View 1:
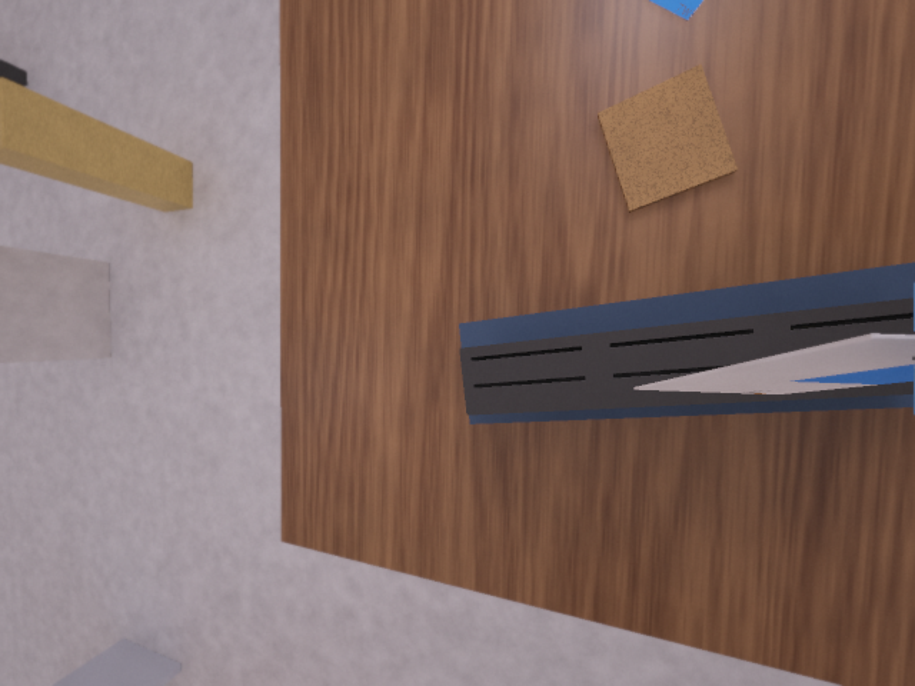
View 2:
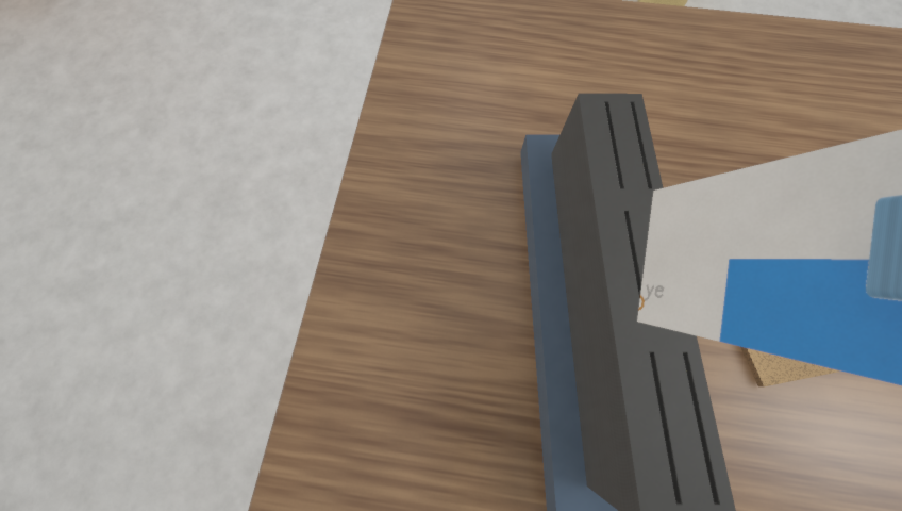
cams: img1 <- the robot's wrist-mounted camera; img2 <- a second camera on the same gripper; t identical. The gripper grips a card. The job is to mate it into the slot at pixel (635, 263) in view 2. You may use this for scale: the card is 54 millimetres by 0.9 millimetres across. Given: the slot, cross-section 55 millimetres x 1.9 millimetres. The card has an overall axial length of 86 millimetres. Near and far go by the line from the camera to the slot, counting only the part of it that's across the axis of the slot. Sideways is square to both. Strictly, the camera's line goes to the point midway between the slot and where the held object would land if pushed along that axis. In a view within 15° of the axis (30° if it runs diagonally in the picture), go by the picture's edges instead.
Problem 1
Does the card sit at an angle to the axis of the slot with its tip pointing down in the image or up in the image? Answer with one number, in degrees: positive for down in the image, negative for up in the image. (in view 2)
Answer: -22.2
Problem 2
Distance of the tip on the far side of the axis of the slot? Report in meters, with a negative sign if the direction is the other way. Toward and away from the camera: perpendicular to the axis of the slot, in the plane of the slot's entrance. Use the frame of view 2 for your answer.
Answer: -0.0069
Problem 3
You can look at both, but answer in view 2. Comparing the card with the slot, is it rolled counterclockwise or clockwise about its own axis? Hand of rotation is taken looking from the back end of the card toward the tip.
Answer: Clockwise
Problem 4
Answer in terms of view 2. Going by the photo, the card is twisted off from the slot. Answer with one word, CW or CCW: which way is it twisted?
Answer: CW
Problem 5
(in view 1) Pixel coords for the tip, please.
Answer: (705, 391)
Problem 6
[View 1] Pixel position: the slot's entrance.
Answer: (681, 371)
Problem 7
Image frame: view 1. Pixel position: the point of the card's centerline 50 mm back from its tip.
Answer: (830, 372)
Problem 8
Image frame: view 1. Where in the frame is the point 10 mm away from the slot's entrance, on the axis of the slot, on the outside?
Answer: (687, 373)
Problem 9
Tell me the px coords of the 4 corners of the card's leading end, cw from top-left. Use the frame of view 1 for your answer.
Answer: (637, 387), (773, 392), (774, 394), (637, 389)
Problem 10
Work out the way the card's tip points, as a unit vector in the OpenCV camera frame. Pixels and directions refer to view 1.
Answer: [0.03, 0.20, 0.98]
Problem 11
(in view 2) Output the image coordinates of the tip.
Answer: (646, 255)
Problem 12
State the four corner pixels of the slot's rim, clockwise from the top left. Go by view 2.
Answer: (624, 211), (628, 211), (648, 322), (644, 322)
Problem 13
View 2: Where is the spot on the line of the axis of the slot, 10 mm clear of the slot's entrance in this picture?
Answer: (647, 256)
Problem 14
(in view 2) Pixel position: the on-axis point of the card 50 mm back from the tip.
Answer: (784, 254)
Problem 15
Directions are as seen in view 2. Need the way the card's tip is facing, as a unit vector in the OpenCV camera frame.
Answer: [-0.20, 0.01, 0.98]
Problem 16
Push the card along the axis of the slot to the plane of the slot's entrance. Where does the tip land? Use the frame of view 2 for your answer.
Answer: (623, 270)
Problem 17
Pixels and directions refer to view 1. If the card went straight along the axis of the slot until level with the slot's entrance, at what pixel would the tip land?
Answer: (691, 384)
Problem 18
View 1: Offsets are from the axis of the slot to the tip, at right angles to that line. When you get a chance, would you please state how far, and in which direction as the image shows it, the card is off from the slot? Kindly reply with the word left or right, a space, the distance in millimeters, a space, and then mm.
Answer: right 3.8 mm
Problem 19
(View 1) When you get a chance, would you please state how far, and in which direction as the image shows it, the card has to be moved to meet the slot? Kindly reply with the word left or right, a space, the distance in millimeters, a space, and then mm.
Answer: left 3.8 mm
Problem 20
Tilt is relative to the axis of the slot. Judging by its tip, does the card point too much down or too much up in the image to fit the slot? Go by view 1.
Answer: down
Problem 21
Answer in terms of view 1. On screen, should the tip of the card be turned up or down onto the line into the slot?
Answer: up
